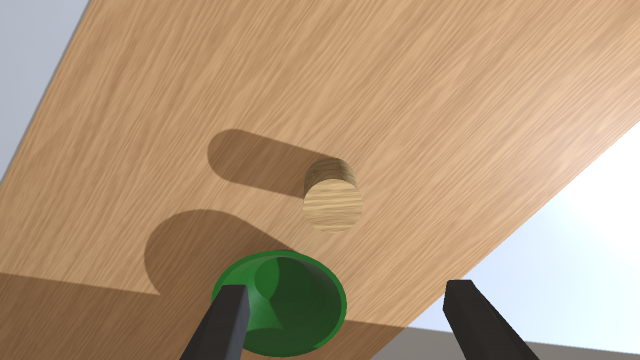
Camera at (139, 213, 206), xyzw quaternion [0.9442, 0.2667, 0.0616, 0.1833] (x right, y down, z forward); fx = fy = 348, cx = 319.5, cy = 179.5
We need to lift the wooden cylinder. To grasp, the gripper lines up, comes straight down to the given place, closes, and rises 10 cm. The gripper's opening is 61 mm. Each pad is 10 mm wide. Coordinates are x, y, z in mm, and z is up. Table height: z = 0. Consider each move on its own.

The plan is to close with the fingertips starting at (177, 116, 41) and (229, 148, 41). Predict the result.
The fingers miss it, and close on air.

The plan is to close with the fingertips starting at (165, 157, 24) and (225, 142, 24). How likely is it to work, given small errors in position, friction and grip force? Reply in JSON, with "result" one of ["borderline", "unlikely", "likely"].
{"result": "likely"}

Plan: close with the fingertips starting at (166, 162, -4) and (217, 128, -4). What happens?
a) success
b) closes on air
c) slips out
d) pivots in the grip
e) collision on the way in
e

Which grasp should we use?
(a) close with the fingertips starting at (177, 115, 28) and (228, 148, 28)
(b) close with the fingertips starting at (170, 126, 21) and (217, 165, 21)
(b)

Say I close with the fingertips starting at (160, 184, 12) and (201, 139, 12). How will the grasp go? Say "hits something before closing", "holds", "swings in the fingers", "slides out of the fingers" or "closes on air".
hits something before closing

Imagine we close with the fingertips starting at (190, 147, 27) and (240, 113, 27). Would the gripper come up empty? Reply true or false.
true

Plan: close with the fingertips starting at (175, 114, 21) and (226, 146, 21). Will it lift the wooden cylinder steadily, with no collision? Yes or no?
No

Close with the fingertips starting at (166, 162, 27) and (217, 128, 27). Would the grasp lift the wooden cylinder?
Yes

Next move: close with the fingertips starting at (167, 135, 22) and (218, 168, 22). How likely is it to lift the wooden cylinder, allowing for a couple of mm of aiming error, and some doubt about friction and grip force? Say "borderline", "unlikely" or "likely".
likely

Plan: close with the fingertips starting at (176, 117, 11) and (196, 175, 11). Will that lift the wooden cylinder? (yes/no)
yes

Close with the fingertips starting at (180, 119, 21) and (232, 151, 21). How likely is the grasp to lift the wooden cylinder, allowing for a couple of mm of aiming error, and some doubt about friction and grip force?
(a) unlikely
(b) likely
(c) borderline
a

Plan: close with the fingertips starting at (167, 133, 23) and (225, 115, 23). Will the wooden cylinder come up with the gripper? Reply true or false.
false
